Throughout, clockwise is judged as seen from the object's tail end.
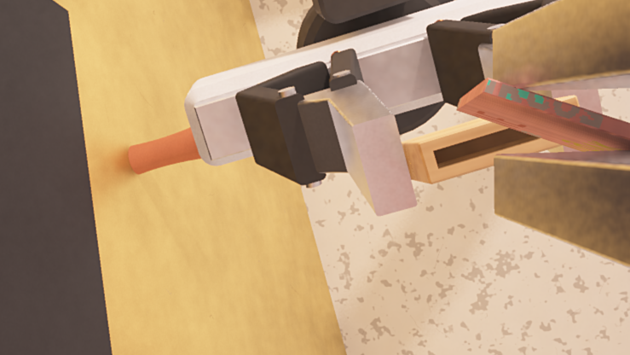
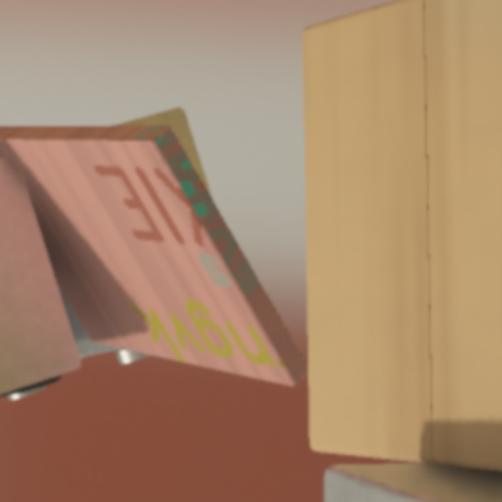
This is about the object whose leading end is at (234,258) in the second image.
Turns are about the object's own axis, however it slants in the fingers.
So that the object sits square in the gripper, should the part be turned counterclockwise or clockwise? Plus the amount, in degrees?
counterclockwise, 20.5 degrees
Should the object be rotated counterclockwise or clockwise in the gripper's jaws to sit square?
counterclockwise
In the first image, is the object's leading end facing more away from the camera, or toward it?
away
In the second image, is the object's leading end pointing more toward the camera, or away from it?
toward
